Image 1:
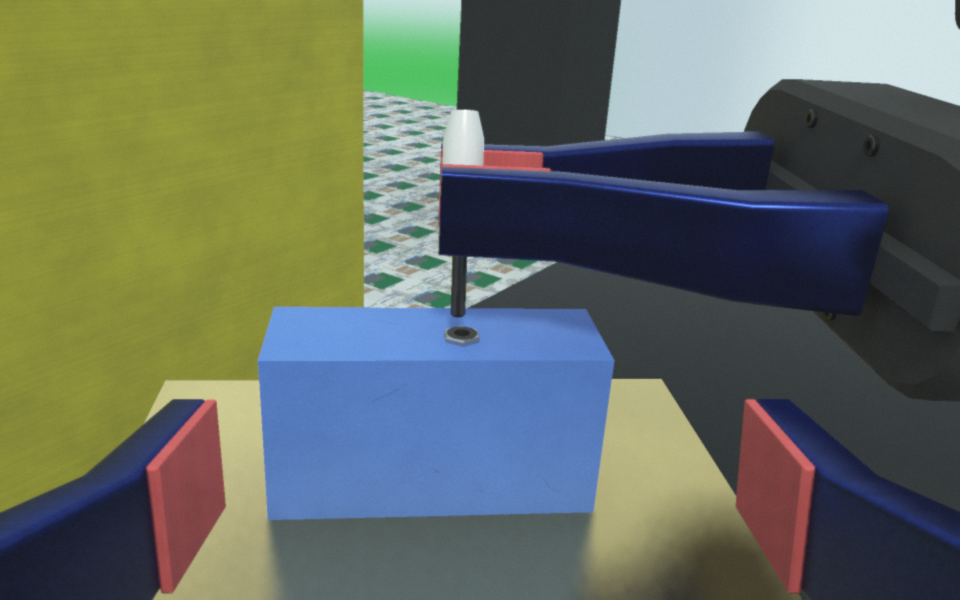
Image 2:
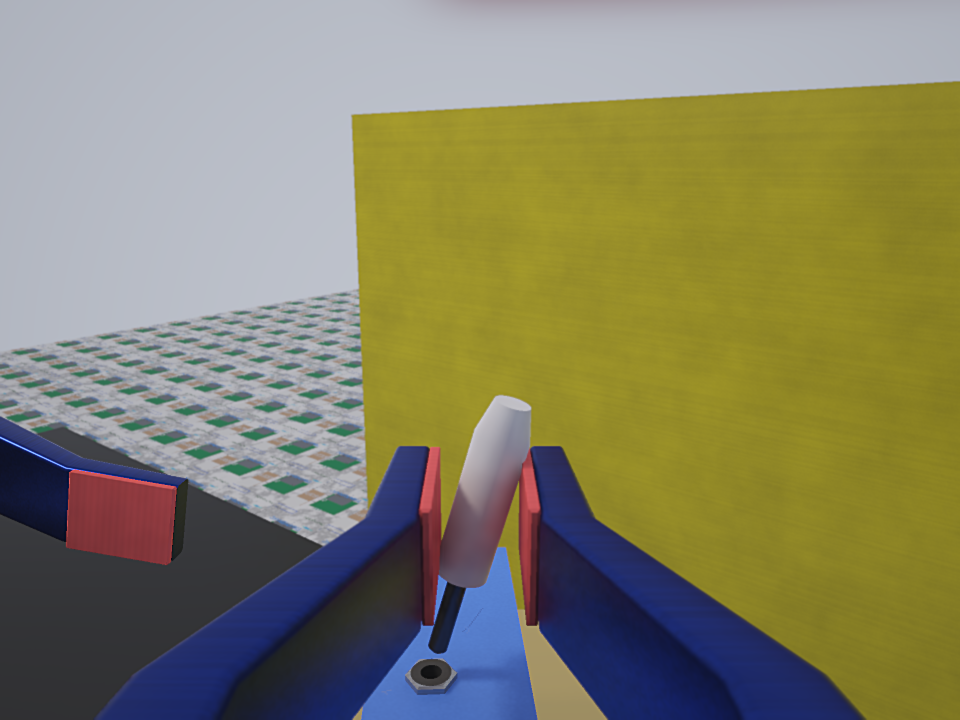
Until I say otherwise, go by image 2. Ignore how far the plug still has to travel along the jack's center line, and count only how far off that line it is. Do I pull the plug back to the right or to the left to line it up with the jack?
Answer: left

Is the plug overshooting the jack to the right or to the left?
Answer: right

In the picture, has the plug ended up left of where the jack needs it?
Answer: No

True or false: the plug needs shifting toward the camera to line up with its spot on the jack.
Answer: True

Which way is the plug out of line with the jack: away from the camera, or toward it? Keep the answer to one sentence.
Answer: It is out of line away from the camera.

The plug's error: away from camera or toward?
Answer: Away from the camera.

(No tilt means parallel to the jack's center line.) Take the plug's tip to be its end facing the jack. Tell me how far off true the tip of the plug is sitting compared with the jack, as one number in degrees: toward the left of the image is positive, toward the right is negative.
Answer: 16°

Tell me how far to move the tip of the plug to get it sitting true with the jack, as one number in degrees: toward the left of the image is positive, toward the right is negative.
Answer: -16°

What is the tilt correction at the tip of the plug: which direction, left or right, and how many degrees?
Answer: Right, 16°
